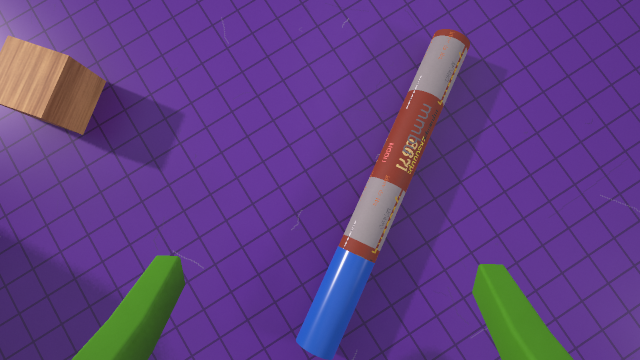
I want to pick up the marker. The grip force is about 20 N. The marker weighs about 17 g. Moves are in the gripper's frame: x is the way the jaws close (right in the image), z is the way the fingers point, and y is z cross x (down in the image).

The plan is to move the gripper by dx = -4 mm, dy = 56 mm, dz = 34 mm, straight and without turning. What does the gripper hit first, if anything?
The table

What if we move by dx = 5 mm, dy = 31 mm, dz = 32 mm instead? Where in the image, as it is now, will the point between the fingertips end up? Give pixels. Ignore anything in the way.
[339, 283]

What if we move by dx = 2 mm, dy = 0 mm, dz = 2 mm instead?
[336, 270]
